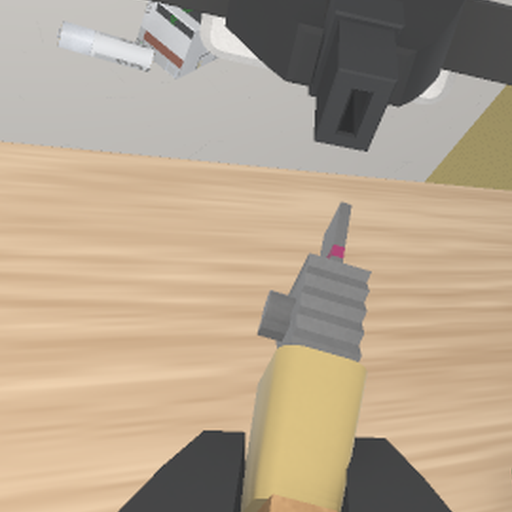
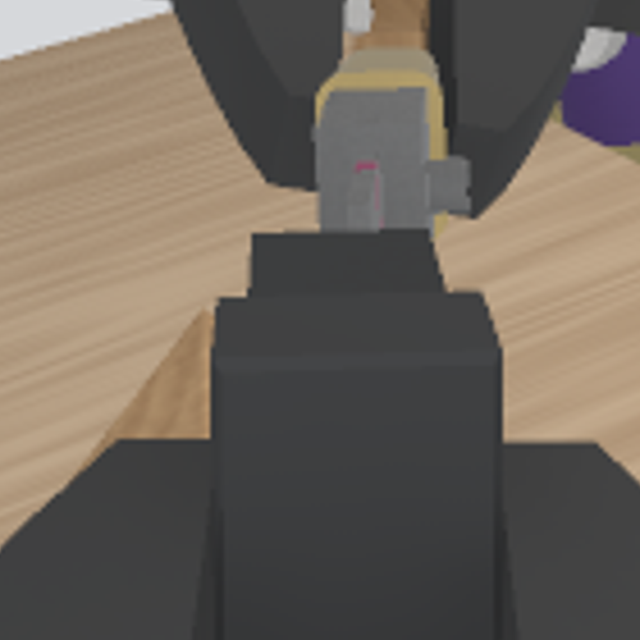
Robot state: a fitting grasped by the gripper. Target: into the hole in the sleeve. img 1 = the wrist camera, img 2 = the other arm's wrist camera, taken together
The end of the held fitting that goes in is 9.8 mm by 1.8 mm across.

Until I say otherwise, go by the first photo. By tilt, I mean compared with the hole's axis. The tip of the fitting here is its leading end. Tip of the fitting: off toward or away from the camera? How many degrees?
Away, 2°
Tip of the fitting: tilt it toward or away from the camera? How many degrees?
Toward, 2°
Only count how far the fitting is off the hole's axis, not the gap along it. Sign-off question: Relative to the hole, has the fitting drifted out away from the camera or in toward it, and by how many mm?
Out away from the camera, 1 mm
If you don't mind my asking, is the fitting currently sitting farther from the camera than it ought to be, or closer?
farther
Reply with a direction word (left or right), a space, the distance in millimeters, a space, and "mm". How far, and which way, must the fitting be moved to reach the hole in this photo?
right 3 mm
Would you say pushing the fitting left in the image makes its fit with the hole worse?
Yes
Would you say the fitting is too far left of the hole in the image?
Yes
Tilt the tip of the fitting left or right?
Left
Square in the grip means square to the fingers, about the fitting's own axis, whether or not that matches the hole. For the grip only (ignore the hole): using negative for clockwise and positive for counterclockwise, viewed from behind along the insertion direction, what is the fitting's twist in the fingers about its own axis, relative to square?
-14°
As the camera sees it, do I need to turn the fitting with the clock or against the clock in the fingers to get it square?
against
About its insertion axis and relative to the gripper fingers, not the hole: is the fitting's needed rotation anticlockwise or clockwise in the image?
anticlockwise
